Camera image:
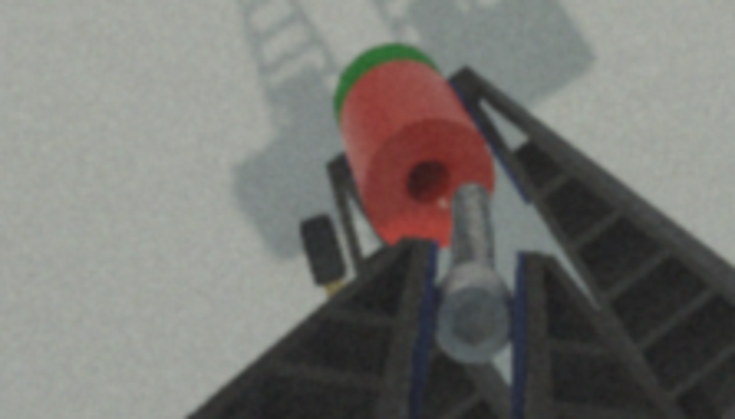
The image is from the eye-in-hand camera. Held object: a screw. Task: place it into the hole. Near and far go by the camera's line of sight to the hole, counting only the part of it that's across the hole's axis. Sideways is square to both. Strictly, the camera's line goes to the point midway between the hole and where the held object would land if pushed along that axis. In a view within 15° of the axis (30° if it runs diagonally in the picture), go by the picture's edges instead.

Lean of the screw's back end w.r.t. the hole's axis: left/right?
Left
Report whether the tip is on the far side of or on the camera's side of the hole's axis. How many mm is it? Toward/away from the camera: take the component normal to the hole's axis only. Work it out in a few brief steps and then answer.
Tip at (471, 202), hole at (430, 185)
Gap along the axis ≈ 5.2 mm
Pushed straight in, it lands at (462, 184)
Its miss has a component of 16.1 px away from the camera
Scale that way ≈ 6.17 px/mm
Offset = 16.1 / 6.17 = 2.6 mm
=> 2.6 mm to the far side
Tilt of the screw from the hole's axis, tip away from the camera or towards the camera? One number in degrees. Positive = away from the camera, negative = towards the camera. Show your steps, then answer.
Tip at (471, 202)
30 mm back along its center line: (472, 297)
If it were straight, that would be at (539, 329)
The difference has a component of 54.4 px towards the camera
At about 7.7 px/mm, that's 54.4 / 7.7 = 7.1 mm
Its back end leans asin(7.1 / 30) = 14° that way, so its tip points away from the camera
=> +14
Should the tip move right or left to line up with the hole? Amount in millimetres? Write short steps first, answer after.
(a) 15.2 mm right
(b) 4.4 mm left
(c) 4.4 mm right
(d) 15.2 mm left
Tip at (471, 202), hole at (430, 185)
Gap along the axis ≈ 5.2 mm
Pushed straight in, it lands at (462, 184)
Its miss has a component of 29.4 px right
Scale that way ≈ 6.71 px/mm
Offset = 29.4 / 6.71 = 4.4 mm
=> b
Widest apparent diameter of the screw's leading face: 41 px
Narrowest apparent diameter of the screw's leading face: 39 px
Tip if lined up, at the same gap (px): (438, 202)
